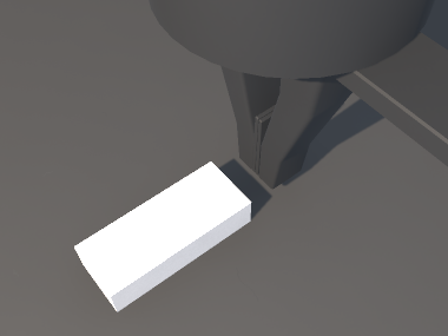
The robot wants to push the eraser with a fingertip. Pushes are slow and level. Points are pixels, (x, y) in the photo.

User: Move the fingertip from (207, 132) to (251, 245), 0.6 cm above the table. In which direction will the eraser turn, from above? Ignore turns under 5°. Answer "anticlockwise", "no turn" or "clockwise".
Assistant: clockwise
